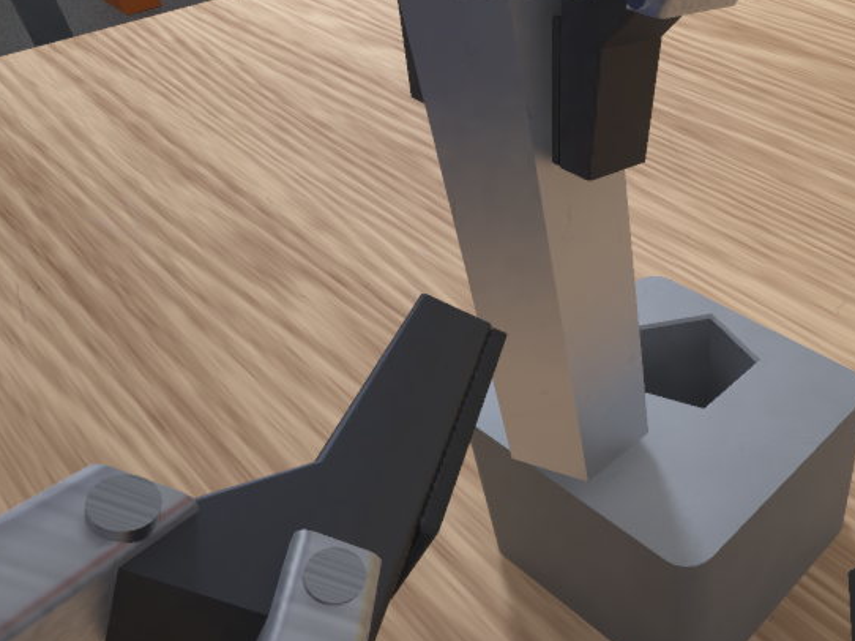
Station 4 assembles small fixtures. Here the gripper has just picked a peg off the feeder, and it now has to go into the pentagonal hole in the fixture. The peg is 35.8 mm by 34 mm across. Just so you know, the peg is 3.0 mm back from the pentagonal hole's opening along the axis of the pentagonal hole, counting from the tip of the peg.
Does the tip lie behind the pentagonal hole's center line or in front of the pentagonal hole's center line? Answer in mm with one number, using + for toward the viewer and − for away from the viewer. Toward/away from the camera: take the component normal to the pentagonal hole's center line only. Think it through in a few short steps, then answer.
Tip at (578, 429), pentagonal hole at (685, 357)
Gap along the axis ≈ 3.0 mm
Pushed straight in, it lands at (579, 437)
Its miss has a component of 72.4 px toward the viewer
Scale that way ≈ 2.47 px/mm
Offset = 72.4 / 2.47 = 29.3 mm
Answer: 29.3
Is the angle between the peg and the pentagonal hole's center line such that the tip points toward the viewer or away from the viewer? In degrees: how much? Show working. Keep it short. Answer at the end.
Tip at (578, 429)
50 mm back along its center line: (552, 274)
If it were straight, that would be at (557, 276)
The difference has a component of 3.2 px away from the viewer
At about 2.62 px/mm, that's 3.2 / 2.62 = 1.2 mm
Its top leans asin(1.2 / 50) = 1° that way, so its tip points toward the viewer
Answer: Toward, 1 degree
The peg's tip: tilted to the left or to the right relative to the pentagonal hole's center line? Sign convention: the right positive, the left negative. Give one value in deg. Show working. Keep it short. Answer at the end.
Tip at (578, 429)
50 mm back along its center line: (552, 274)
If it were straight, that would be at (557, 276)
The difference has a component of 5.5 px to the left
At about 4.46 px/mm, that's 5.5 / 4.46 = 1.2 mm
Its top leans asin(1.2 / 50) = 1° that way, so its tip points to the right
Answer: 1
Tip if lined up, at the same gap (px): (685, 349)
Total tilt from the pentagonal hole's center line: 2 degrees
